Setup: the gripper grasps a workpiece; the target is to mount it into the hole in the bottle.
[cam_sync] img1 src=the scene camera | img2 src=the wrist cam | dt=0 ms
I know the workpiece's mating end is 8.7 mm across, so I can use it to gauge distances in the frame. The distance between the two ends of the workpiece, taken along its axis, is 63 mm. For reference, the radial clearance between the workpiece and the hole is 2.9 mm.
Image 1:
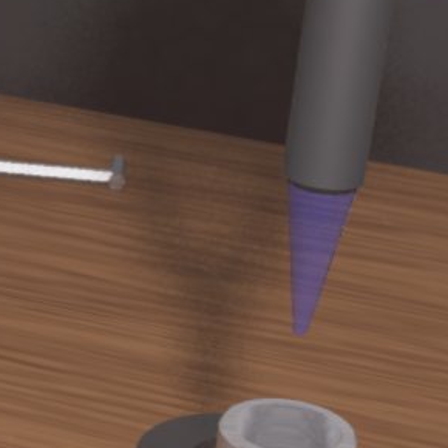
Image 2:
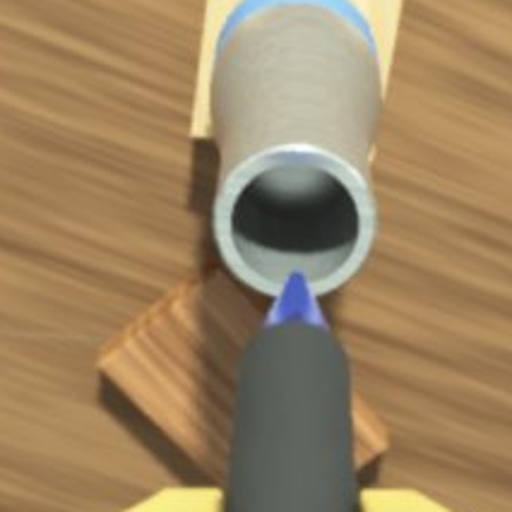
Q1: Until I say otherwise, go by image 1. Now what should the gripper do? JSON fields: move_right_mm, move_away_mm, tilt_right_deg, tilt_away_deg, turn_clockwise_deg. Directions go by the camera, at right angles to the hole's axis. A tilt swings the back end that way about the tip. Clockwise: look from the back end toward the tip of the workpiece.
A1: {"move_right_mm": 0.3, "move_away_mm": -0.6, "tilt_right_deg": 0, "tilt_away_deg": 0, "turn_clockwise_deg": 0}
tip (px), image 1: [299, 332]
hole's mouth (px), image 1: [288, 428]
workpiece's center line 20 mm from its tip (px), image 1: [321, 184]
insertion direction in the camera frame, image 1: [-0.09, 0.91, 0.40]
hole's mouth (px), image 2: [294, 225]
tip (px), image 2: [296, 279]
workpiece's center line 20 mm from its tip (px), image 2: [294, 365]
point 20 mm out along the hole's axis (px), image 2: [294, 298]
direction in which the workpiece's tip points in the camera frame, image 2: [0.02, -0.49, 0.87]
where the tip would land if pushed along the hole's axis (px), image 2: [296, 231]
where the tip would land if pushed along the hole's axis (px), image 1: [286, 426]
